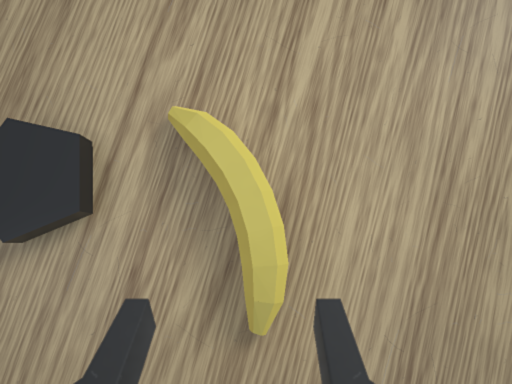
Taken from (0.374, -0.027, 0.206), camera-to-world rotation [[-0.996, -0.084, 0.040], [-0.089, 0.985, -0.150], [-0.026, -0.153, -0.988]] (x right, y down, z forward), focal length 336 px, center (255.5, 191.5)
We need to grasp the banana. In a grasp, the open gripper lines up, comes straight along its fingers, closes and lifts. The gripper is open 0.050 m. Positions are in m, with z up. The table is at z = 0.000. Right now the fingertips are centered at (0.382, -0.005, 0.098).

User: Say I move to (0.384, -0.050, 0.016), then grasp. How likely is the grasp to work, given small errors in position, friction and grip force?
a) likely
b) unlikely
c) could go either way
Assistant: c
